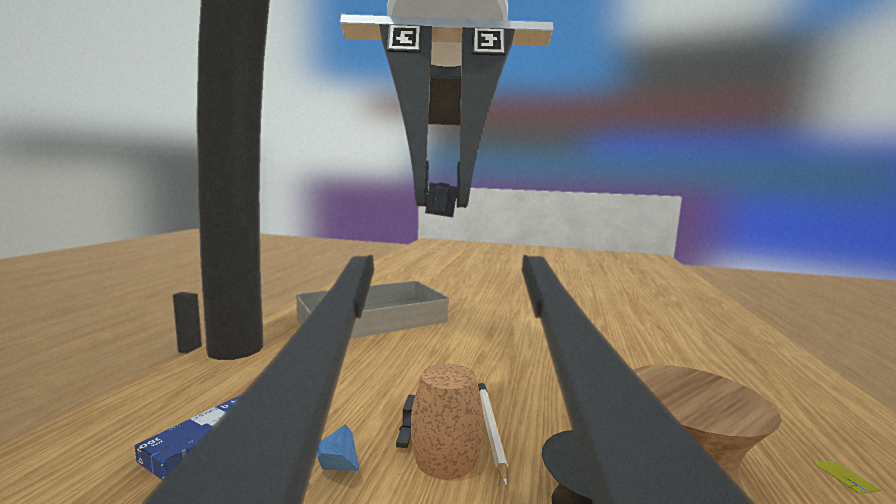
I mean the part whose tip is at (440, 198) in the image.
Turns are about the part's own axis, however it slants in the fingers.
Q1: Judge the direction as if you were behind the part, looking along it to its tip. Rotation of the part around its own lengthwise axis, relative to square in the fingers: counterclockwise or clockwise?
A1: Counterclockwise
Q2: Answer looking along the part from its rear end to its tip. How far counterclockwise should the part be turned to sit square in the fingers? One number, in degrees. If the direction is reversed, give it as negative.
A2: -7
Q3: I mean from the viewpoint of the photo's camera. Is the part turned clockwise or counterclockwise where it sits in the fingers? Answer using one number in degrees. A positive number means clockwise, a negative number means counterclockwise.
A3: 7
